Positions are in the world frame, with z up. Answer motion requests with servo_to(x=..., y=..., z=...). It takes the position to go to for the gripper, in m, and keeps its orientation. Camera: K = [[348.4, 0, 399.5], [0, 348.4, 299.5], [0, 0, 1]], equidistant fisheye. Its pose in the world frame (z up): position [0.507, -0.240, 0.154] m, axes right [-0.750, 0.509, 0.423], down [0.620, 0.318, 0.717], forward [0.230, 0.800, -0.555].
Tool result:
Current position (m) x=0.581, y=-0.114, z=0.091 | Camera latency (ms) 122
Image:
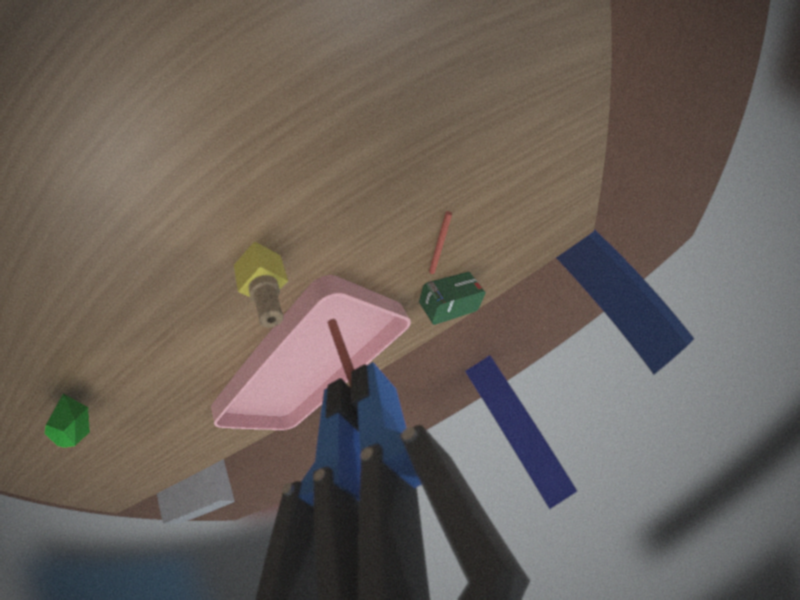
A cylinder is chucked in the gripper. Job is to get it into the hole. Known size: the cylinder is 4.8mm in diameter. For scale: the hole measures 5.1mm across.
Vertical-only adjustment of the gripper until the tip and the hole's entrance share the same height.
servo_to(x=0.581, y=-0.114, z=0.083)
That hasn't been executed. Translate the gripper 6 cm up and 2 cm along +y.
servo_to(x=0.581, y=-0.094, z=0.151)
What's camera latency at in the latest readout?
122 ms
